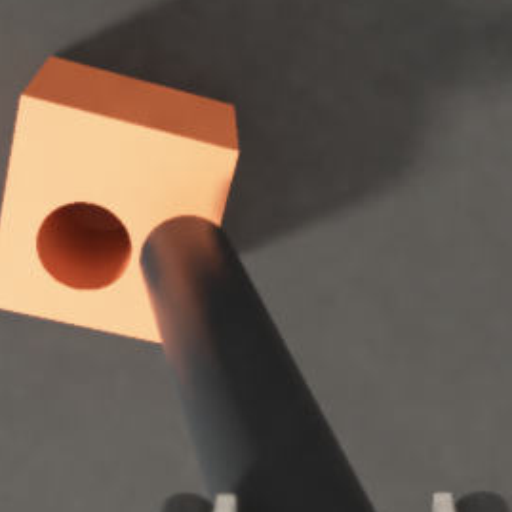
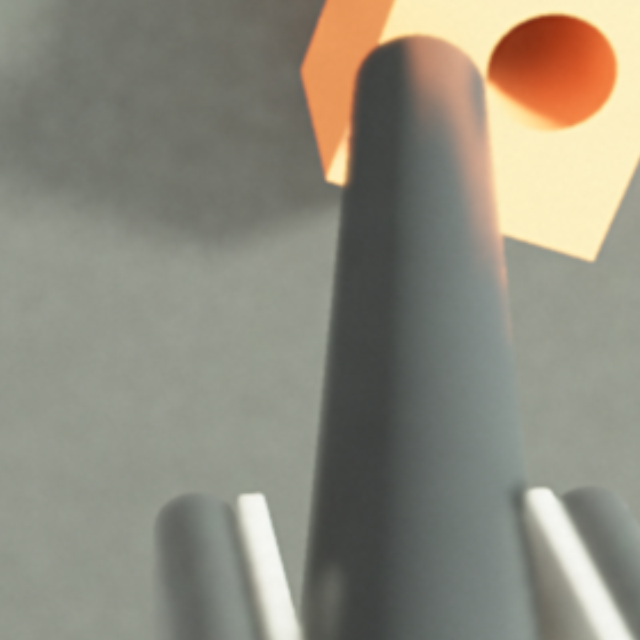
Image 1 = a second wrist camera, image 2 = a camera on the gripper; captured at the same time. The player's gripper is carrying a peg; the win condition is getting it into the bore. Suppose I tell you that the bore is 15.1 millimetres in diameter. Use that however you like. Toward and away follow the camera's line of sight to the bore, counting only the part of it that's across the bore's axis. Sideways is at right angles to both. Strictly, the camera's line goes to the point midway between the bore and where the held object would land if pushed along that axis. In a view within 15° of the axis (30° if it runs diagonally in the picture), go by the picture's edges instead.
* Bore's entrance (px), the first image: (84, 247)
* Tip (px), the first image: (186, 260)
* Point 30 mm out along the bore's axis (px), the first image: (60, 323)
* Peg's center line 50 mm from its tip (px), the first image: (251, 415)
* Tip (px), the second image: (419, 94)
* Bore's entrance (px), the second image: (551, 72)
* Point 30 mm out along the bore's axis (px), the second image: (627, 196)
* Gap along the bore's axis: 7.5 mm
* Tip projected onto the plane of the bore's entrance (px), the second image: (408, 67)
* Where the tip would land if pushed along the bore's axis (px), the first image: (187, 243)

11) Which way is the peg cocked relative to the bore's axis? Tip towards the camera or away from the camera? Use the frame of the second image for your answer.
Away

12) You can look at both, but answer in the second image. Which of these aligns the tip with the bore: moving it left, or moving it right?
Right

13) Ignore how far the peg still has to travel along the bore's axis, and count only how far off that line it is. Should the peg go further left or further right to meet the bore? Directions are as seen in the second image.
right

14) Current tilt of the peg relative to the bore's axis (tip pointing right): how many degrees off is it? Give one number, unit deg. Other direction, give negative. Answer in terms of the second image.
7.9

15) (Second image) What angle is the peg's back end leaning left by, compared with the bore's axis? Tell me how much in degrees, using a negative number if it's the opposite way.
7.9

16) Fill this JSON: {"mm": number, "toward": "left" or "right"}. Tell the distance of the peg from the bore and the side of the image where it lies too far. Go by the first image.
{"mm": 16.0, "toward": "right"}

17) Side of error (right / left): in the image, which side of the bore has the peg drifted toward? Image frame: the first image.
Right
